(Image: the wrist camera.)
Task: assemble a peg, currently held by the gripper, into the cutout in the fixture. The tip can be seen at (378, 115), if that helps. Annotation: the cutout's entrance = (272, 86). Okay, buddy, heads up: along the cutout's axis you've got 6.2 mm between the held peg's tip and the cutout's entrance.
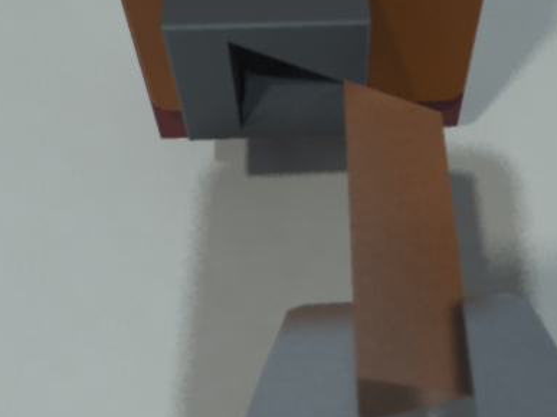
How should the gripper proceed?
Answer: Tilt the peg's back end 2.3 deg to the right, pivoting on its tip. Roll it 3.0 deg clockwise, as seen from its back end. Shift the peg 13.9 mm to the left. Then push it straight in.
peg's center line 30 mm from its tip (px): (391, 320)
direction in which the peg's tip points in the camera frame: [-0.06, -0.85, 0.52]
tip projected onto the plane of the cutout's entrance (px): (373, 80)
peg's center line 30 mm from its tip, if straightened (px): (402, 319)
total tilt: 2.3 deg
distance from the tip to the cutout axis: 13.9 mm
